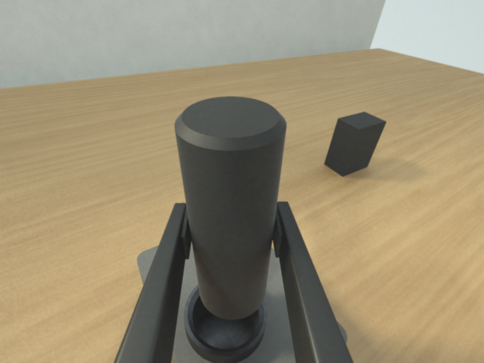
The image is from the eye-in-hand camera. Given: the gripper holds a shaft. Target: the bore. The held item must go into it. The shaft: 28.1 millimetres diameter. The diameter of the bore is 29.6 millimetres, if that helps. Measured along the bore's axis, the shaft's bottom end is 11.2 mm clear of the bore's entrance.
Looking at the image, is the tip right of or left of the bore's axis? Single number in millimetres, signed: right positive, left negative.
+2.1

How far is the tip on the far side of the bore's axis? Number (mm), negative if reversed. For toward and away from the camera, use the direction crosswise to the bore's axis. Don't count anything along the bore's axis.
+3.7

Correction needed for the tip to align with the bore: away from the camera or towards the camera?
Towards

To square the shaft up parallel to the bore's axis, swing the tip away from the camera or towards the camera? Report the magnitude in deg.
1° towards
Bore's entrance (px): (226, 310)
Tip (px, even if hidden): (232, 288)
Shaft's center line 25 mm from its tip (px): (232, 251)
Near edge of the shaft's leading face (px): (230, 316)
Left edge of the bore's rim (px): (192, 307)
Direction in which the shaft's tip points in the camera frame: [-0.01, 0.79, 0.61]
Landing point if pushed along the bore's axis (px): (231, 302)
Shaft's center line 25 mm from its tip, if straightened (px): (236, 251)
